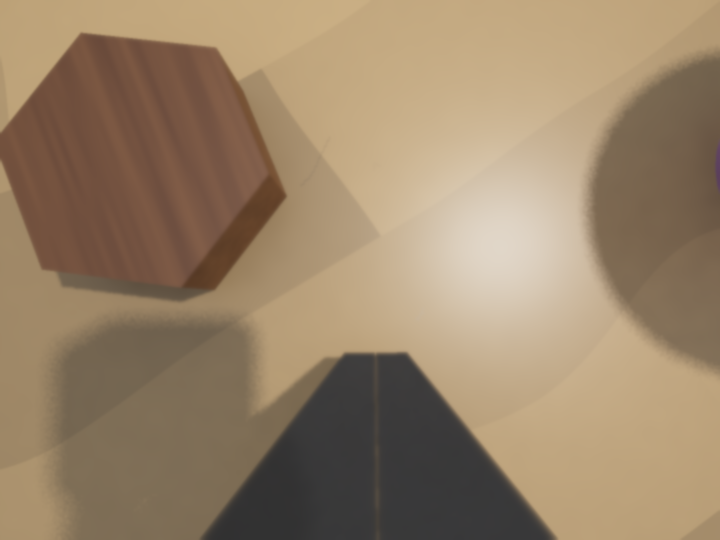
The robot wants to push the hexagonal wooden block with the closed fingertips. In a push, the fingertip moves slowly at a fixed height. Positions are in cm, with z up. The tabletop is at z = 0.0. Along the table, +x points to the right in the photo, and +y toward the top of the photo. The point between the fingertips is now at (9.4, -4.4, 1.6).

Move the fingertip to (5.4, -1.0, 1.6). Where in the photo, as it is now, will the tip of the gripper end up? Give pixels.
(189, 202)

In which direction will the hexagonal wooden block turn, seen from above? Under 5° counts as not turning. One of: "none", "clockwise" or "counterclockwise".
none
